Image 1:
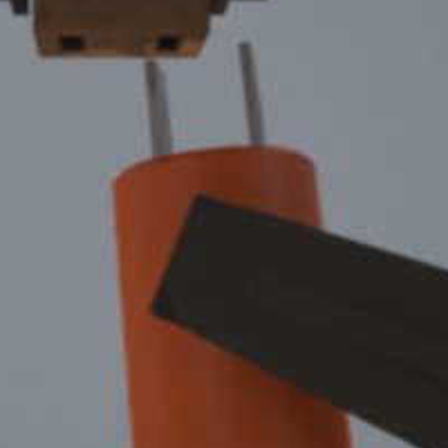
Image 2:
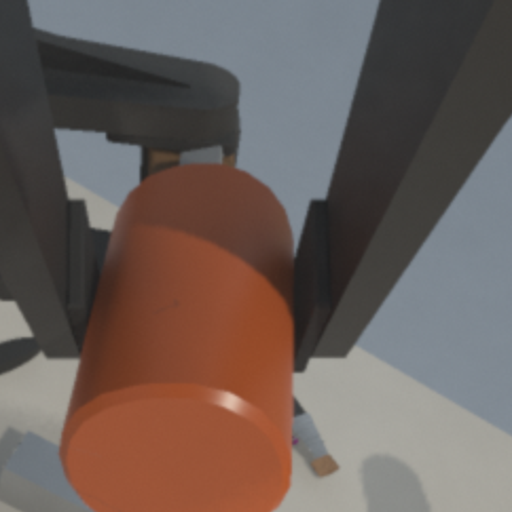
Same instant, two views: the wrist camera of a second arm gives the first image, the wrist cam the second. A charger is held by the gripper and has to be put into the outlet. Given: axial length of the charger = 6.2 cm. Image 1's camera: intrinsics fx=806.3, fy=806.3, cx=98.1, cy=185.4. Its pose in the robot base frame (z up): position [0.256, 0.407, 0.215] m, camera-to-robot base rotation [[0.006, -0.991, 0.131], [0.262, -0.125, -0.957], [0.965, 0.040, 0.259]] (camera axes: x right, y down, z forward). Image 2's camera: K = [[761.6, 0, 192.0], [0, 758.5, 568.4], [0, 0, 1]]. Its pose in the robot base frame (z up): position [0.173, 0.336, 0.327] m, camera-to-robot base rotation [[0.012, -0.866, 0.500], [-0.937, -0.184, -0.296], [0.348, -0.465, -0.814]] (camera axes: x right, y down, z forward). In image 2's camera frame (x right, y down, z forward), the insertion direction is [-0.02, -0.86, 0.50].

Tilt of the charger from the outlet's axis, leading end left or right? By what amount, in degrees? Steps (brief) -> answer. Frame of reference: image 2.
Leading end at (210, 192)
50 mm back along its center line: (183, 406)
If it were straight, that would be at (221, 429)
The difference has a component of 37.2 px left
At about 7.9 px/mm, that's 37.2 / 7.9 = 4.7 mm
Its rear end leans asin(4.7 / 50) = 5° that way, so its leading end points right
Answer: Right, 5 deg

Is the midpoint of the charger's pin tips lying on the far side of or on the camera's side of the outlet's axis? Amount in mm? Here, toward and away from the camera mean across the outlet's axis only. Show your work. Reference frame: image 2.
Image 2: leading end at (210, 192), outlet at (187, 245)
Image 1: leading end at (200, 57), outlet at (120, 44)
Let g be the gap along the axis, d the offset away from image 2's camera, and s the offset to the right in image 2
s ≈ 4.1 mm
In image 2 it looks -7.9 mm out along the axis: 0.6 g + 0.8 d - 0.02 s = -7.9
In image 1 it looks 1.8 mm out along the axis: 0.96 g + 0.03 d + 0.27 s = 1.8
Solving: g = 1.1 mm, d = -10.6 mm
Answer: Camera's side, 10.6 mm

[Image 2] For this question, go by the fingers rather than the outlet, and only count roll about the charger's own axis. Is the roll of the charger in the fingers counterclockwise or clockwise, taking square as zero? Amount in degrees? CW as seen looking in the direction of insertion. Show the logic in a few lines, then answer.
Across its leading end, its midline runs from (191, 195) to (229, 188)
Square in the fingers, that would run from (190, 191) to (229, 193)
So it's rolled about 13° counterclockwise
Answer: Counterclockwise, 13 deg

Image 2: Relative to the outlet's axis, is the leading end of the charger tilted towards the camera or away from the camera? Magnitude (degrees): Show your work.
Leading end at (210, 192)
50 mm back along its center line: (183, 406)
If it were straight, that would be at (221, 429)
The difference has a component of 22.4 px towards the camera
At about 5.3 px/mm, that's 22.4 / 5.3 = 4.2 mm
Its rear end leans asin(4.2 / 50) = 5° that way, so its leading end points away from the camera
Answer: Away, 5 deg

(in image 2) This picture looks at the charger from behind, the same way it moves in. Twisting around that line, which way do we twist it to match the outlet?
Clockwise.

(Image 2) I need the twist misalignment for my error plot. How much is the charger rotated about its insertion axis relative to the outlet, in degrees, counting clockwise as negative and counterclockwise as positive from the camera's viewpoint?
18°

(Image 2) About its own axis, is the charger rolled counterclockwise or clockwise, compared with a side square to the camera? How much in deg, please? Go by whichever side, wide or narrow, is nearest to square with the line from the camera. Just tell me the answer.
Counterclockwise, 18 deg

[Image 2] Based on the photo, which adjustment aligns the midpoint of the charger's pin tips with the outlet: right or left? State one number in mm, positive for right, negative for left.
-4.1

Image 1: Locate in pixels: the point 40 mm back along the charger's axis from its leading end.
(231, 358)

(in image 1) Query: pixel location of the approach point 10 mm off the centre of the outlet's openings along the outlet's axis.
(120, 119)

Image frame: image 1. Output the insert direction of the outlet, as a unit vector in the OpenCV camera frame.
[0.00, -0.99, 0.10]

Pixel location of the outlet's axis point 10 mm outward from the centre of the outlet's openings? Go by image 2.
(188, 283)

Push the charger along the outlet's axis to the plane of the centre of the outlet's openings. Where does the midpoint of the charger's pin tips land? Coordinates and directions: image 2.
(210, 188)

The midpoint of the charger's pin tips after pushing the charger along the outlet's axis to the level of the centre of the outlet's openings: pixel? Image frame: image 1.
(200, 50)

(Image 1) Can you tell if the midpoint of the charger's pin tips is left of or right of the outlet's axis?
Right

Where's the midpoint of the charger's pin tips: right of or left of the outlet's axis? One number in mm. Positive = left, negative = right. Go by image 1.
-10.7
